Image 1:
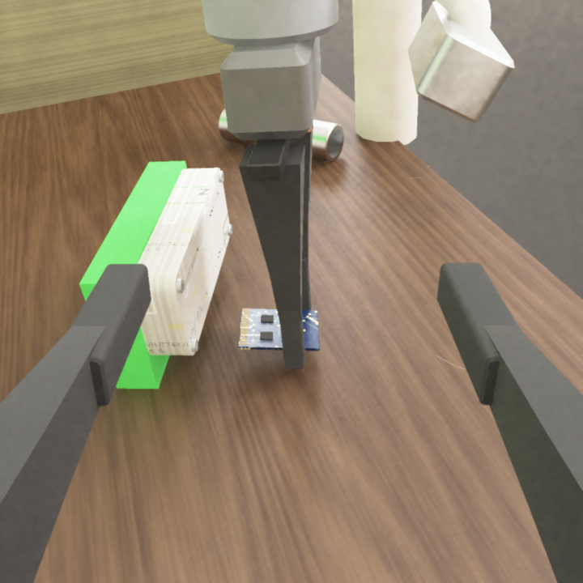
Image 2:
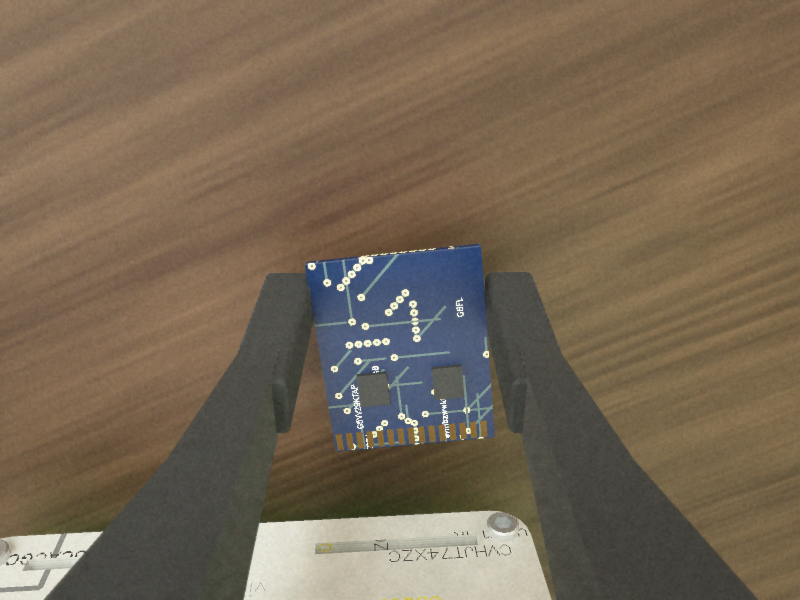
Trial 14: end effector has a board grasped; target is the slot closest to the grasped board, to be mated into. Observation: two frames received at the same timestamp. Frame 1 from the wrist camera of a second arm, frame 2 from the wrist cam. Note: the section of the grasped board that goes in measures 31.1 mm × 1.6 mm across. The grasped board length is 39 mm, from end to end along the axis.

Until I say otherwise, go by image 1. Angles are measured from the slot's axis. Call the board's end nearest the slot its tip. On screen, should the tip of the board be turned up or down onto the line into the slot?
down

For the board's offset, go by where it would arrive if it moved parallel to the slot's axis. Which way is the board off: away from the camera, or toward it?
away

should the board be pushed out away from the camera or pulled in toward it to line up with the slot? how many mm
pulled in toward the camera, 1.4 mm

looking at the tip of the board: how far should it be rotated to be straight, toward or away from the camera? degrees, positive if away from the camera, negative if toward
+9°

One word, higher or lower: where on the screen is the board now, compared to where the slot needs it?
lower

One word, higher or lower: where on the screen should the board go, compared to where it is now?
higher

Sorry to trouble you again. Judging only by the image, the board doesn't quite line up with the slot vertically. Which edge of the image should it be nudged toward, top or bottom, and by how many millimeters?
Top, 8.0 mm
